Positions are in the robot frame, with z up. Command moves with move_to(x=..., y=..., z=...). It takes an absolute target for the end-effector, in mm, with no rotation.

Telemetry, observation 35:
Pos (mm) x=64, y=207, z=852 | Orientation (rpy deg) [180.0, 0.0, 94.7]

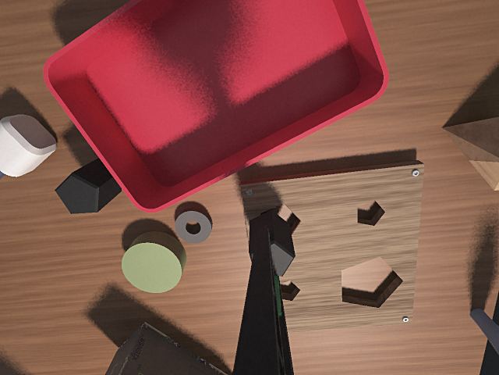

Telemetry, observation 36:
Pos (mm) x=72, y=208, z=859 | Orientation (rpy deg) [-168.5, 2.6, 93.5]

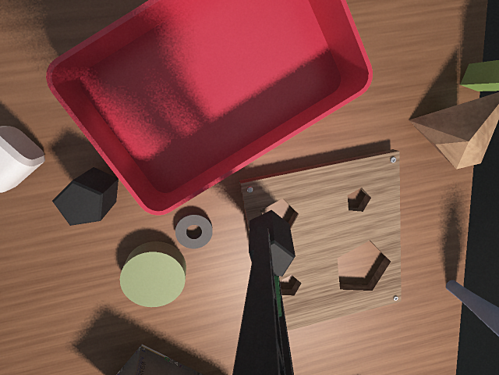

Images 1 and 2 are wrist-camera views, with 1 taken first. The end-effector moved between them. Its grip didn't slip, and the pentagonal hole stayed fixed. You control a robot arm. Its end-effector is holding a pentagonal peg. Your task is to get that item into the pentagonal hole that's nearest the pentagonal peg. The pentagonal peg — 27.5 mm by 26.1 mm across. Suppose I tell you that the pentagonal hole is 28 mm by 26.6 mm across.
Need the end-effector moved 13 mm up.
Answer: move_to(x=72, y=208, z=872)
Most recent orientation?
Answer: [-168.5, 2.6, 93.5]
